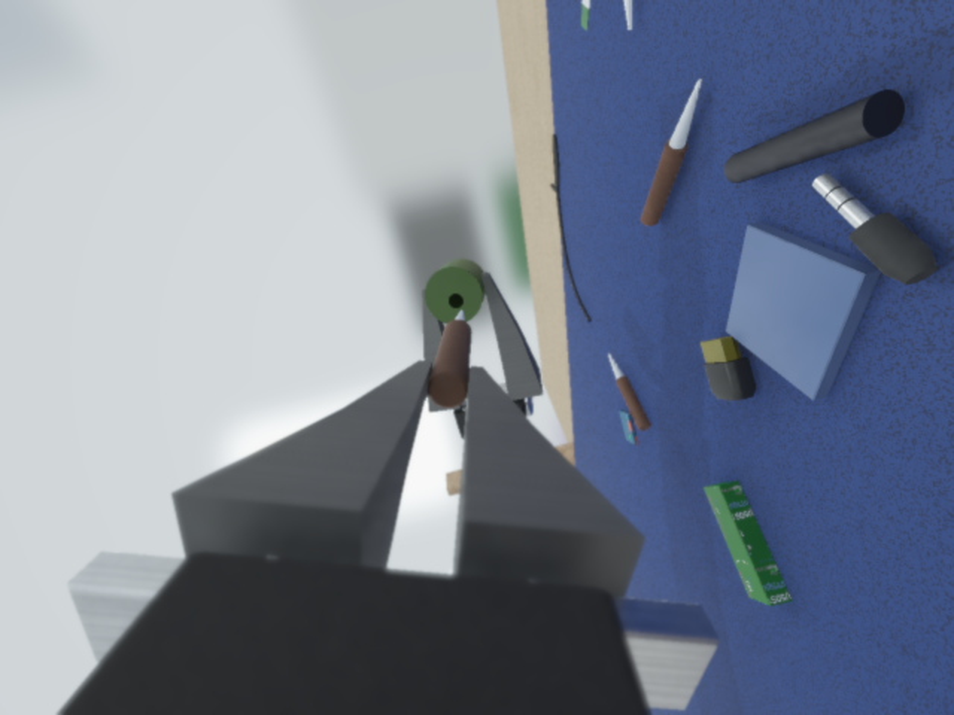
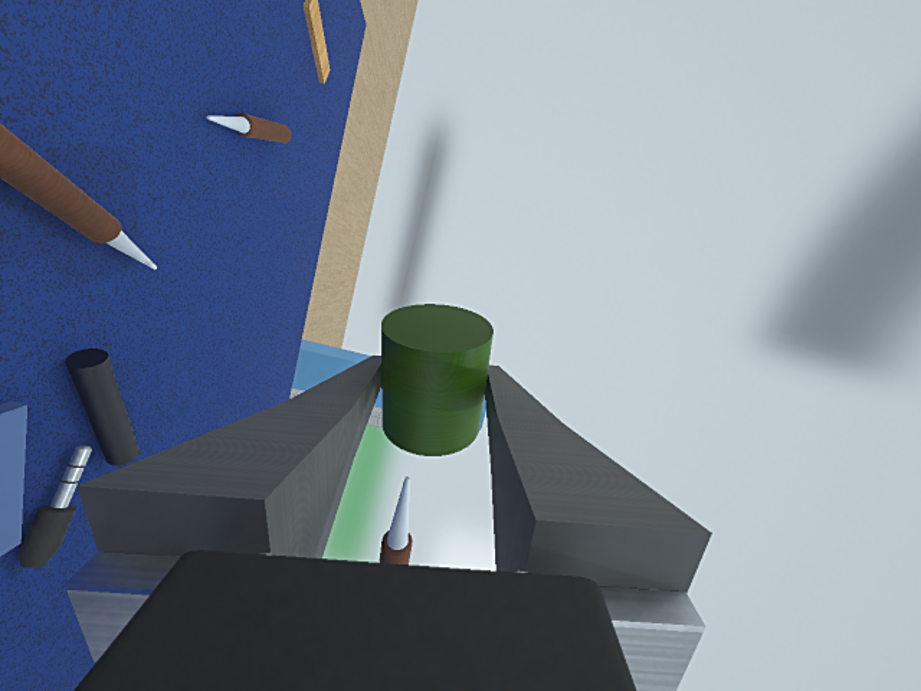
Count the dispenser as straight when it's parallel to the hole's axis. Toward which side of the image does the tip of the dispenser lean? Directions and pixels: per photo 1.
Left
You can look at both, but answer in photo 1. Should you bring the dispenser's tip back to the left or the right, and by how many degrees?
The right, 5.3°
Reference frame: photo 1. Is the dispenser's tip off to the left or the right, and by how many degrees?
The left, 5.3°
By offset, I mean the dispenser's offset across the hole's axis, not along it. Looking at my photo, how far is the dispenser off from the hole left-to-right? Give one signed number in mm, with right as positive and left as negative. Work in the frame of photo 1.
+7.5 mm
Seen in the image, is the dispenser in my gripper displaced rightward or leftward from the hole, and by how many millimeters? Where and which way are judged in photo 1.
Rightward, 7.5 mm
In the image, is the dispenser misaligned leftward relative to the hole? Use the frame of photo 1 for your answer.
No
